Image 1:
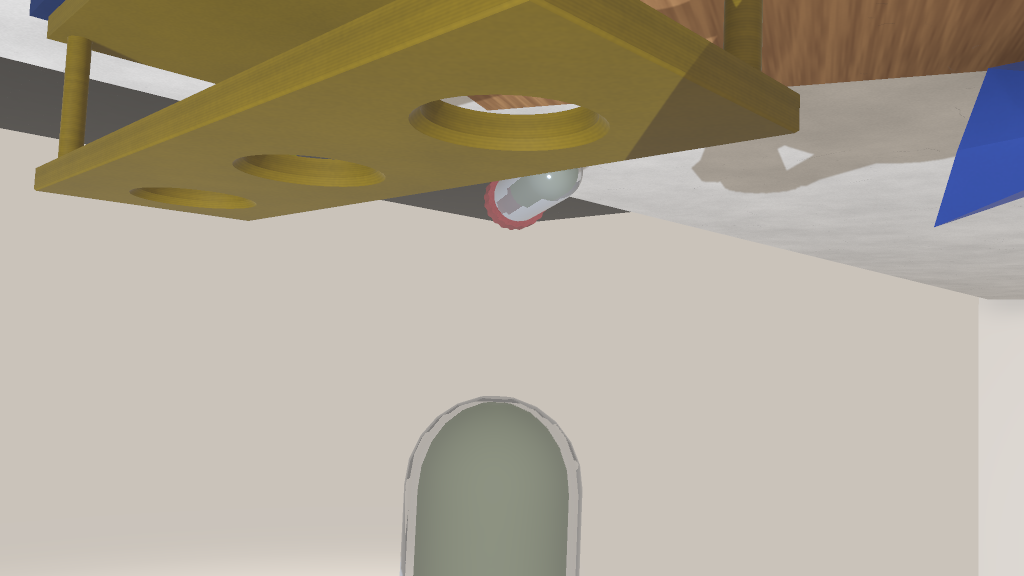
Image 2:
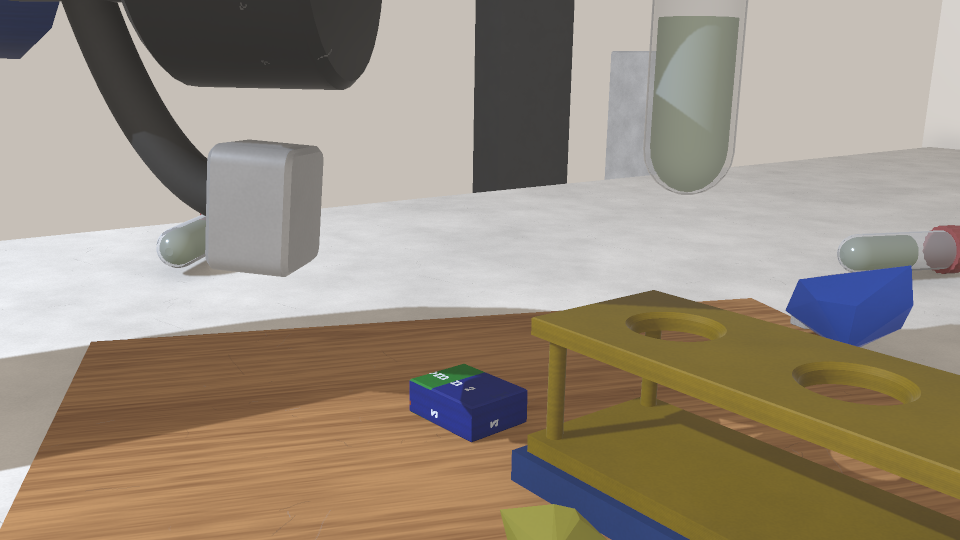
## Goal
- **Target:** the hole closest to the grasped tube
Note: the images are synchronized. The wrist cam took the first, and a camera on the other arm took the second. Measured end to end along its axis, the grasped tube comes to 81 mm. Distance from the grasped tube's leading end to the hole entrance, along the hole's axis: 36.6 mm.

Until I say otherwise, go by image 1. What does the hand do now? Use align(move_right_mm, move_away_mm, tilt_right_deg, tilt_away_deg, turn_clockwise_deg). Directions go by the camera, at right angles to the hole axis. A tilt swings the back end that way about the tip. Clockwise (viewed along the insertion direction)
align(0.0, 0.1, 0, 0, 0)
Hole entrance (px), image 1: (509, 126)
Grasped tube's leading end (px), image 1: (497, 397)
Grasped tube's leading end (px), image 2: (685, 193)
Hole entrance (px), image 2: (675, 325)
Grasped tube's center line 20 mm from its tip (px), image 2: (691, 117)
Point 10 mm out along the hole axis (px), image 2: (678, 290)
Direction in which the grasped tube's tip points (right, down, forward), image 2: [-0.02, 0.97, 0.24]
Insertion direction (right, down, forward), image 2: [-0.02, 0.97, 0.24]
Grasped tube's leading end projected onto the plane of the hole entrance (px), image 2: (675, 325)
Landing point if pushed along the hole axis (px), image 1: (509, 126)
